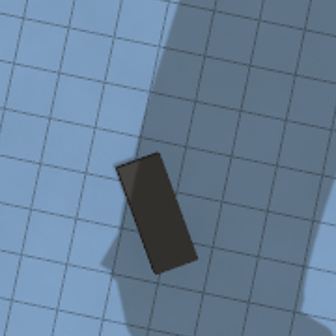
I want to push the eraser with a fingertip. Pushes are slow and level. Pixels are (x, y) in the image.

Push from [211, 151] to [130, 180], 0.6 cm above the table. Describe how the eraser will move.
It slides, and turns counterclockwise by about 40° (seen from above).
